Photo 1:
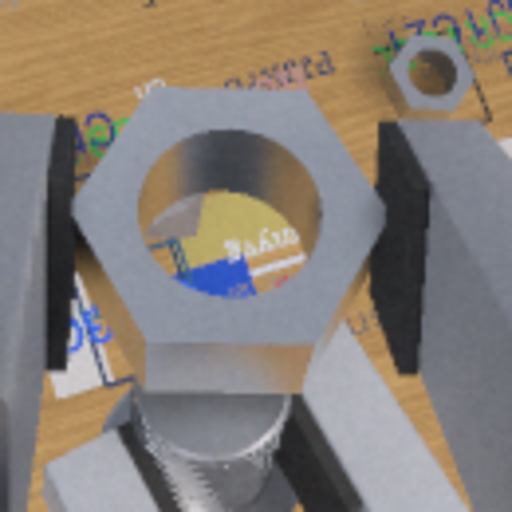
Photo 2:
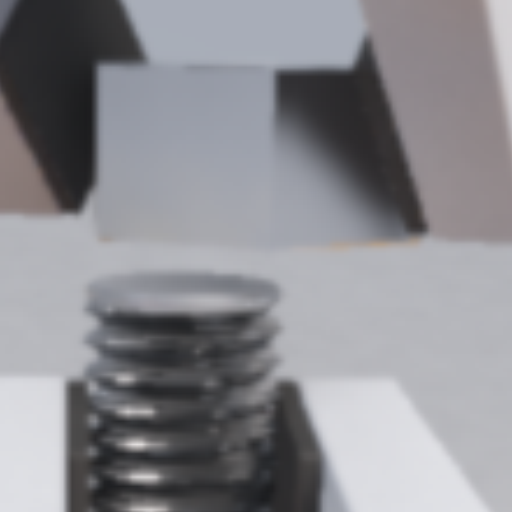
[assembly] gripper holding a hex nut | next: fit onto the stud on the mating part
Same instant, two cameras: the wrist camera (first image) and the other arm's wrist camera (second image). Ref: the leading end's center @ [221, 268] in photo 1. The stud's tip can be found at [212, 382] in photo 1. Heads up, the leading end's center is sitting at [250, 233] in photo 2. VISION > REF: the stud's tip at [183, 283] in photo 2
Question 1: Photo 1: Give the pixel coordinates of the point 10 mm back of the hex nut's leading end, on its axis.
[227, 227]
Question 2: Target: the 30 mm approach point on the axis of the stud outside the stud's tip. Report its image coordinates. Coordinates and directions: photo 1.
[231, 261]
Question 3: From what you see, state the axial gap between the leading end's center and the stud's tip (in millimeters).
3.1
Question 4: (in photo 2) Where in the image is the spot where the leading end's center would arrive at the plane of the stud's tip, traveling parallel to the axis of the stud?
[249, 270]
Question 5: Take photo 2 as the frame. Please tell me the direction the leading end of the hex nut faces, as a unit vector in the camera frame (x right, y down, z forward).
[-0.01, 0.98, 0.17]
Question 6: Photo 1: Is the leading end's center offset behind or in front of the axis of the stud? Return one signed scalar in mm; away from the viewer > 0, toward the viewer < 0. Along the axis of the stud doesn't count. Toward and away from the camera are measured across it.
10.7
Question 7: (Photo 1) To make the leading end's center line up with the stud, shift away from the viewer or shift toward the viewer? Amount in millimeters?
10.7 mm toward
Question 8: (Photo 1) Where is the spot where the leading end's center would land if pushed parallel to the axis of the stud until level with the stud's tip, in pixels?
[219, 280]
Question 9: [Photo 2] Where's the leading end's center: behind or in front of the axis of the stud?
behind
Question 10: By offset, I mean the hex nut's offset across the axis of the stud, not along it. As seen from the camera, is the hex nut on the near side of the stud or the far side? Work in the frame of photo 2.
far
